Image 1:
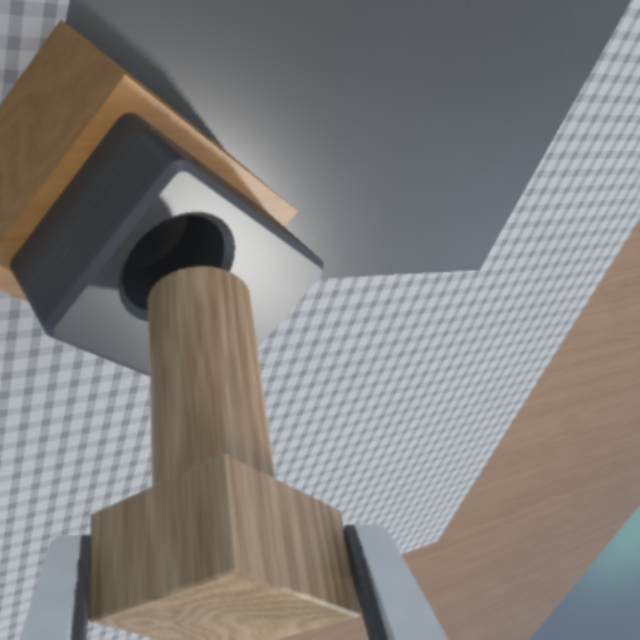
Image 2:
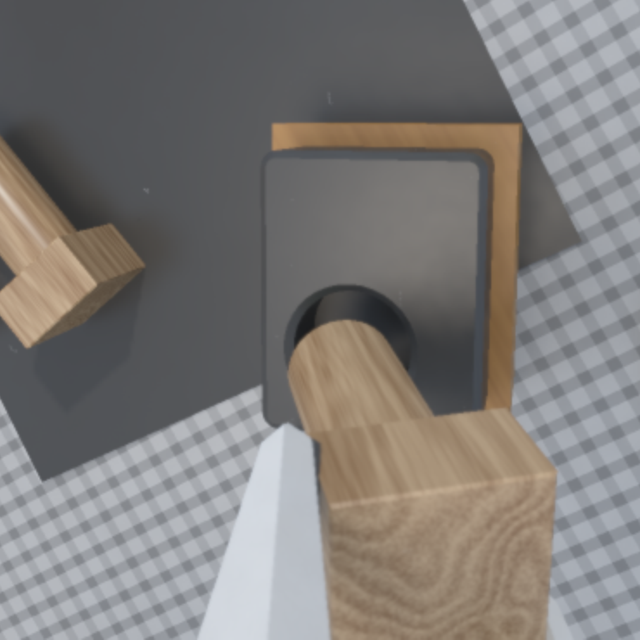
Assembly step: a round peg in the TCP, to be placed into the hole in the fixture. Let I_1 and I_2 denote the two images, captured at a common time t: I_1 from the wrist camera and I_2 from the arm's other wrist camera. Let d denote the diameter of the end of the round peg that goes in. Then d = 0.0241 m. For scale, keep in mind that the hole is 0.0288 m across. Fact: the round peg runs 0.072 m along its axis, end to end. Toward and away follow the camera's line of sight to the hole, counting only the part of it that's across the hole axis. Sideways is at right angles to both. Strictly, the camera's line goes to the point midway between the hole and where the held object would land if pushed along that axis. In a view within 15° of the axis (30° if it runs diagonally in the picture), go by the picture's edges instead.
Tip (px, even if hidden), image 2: (340, 367)
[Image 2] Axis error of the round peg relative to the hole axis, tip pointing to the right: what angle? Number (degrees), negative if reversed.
-25.1
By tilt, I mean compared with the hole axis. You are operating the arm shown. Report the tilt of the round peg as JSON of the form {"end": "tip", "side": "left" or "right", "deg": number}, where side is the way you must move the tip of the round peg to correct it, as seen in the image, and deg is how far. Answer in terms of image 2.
{"end": "tip", "side": "right", "deg": 25.1}
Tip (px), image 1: (198, 296)
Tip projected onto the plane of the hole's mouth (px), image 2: (351, 353)
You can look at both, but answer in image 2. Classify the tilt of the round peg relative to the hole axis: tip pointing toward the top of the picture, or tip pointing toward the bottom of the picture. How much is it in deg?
Up, 9.5°
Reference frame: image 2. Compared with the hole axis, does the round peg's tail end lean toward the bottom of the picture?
Yes
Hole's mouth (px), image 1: (178, 269)
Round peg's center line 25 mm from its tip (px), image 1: (205, 386)
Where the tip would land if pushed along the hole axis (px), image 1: (176, 270)
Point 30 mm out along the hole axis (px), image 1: (241, 343)
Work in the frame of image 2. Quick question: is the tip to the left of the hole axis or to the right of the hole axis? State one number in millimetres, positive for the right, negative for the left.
0.4
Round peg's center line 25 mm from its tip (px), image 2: (367, 424)
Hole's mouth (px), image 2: (349, 351)
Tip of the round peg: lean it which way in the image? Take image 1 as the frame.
Left
